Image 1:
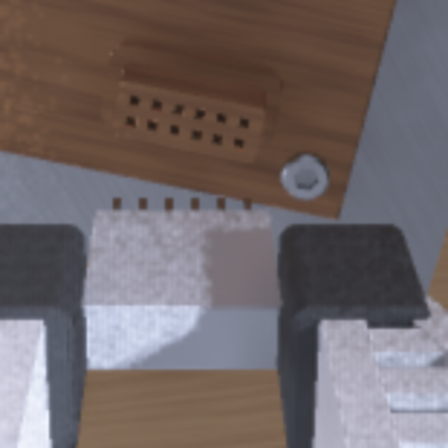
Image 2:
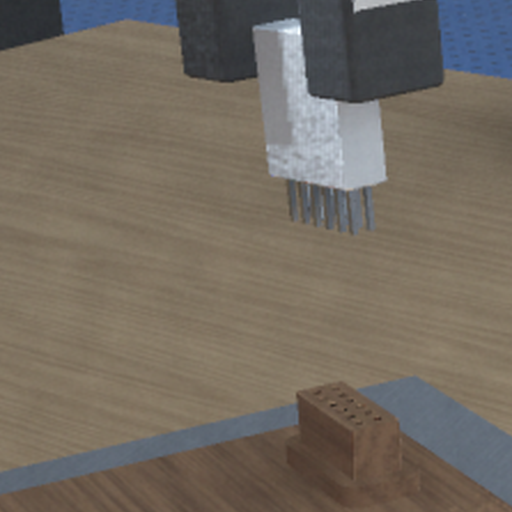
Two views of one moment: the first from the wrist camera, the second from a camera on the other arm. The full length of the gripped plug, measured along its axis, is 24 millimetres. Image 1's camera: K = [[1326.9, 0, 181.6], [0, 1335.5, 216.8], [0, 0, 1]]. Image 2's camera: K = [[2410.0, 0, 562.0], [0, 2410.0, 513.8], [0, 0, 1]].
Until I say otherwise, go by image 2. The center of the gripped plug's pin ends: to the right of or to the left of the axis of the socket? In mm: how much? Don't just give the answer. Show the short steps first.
Tip at [332, 225], socket at [346, 405]
Gap along the axis ≈ 23.3 mm
Pushed straight in, it lands at [346, 402]
Its miss has a component of 0.6 px to the right
Scale that way ≈ 7.91 px/mm
Offset = 0.6 / 7.91 = 0.1 mm
Answer: right, 0.1 mm

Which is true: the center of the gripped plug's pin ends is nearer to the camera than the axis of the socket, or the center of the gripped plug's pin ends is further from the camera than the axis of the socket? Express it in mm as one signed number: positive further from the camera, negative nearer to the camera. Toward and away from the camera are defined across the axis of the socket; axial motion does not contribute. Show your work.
Image 2: tip at [332, 225], socket at [346, 405]
Image 1: tip at [182, 212], socket at [187, 122]
Let g be the gap along the axis, d the offset away from image 2's camera, and s the offset to the right in image 2
s ≈ 0.1 mm
In image 2 it looks 22.2 mm out along the axis: 0.93 g + 0.36 d = 22.2
In image 1 it looks 1.0 mm across the axis (right is positive): 0.91 d - 0.42 s = 1.0
Solving: g = 23.4 mm, d = 1.1 mm
Answer: 1.1

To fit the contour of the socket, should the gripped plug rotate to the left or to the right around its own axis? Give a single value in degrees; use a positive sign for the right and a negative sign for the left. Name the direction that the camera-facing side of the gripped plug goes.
-11

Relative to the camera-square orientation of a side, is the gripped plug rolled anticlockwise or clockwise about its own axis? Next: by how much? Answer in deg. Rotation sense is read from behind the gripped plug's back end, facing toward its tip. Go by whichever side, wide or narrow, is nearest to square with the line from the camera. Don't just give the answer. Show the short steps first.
Across its tip, its midline runs from [321, 228] to [343, 222]
Square to the camera, that would run from [319, 226] to [345, 224]
So it's rolled about 34° anticlockwise
Answer: anticlockwise, 34°

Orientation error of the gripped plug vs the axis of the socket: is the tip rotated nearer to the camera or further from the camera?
nearer

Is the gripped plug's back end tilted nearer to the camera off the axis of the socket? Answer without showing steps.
no
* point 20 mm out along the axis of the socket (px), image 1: [174, 192]
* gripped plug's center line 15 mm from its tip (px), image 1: [182, 285]
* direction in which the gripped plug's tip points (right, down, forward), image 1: [0.00, -0.43, 0.90]
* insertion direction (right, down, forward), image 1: [0.07, -0.41, 0.91]
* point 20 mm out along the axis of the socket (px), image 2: [334, 254]
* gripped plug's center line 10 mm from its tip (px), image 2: [323, 145]
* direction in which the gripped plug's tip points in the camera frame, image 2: [0.07, 0.94, 0.34]
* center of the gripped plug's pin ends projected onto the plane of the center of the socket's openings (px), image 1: [195, 128]
